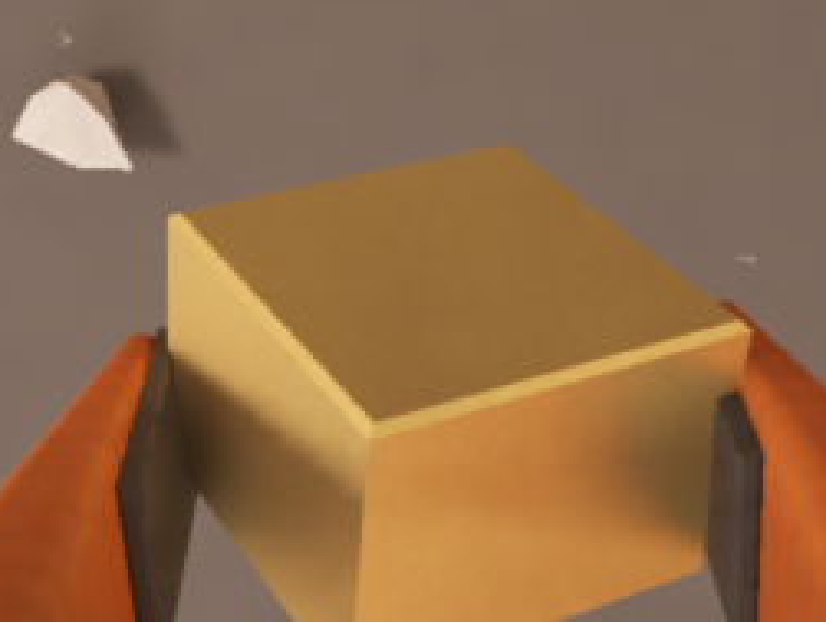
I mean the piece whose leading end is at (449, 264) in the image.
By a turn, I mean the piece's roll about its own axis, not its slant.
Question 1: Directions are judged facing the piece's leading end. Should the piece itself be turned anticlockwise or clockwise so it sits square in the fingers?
Clockwise

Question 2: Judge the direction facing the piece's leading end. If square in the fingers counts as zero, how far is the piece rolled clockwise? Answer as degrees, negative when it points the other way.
-29

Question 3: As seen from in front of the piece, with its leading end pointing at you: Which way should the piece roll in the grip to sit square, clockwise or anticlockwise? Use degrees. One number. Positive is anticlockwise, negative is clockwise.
-29

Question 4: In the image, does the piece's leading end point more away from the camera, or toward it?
Toward

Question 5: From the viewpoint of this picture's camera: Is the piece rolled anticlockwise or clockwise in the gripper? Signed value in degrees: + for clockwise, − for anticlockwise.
-29
